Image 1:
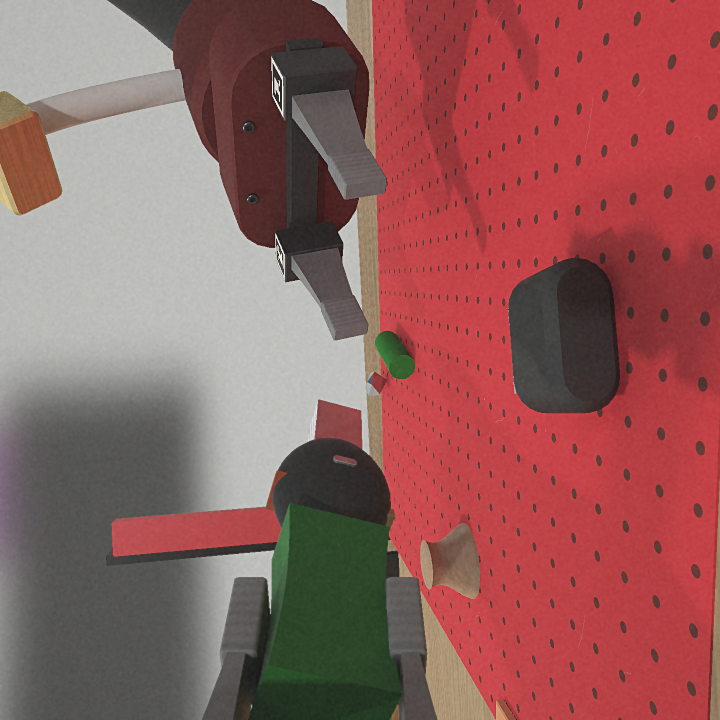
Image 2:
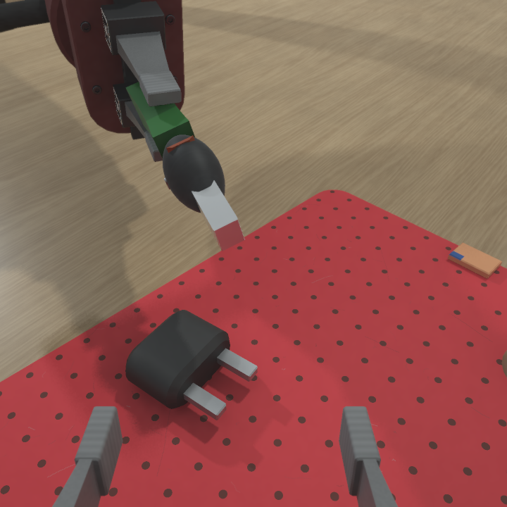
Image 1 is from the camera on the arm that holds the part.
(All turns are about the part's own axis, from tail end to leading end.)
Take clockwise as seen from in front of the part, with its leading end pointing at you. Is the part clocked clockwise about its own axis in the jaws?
no

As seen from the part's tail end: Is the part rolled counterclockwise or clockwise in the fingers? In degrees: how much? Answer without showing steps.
clockwise, 16.7°
